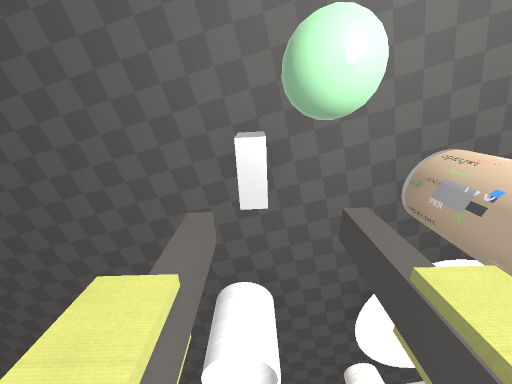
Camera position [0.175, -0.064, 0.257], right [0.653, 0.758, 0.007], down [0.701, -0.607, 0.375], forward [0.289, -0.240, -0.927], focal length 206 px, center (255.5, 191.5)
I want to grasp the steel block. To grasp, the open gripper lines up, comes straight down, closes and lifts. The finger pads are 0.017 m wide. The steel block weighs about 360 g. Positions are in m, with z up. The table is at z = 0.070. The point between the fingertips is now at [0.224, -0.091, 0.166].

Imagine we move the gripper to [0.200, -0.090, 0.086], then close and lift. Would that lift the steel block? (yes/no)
yes

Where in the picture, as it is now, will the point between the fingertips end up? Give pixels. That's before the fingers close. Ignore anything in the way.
[251, 155]

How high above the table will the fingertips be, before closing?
0.016 m

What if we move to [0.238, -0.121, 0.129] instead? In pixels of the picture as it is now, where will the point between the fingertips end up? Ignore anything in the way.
[252, 234]

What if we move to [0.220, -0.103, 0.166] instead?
[254, 231]

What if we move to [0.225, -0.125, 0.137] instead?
[235, 231]

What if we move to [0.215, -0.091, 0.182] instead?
[267, 229]
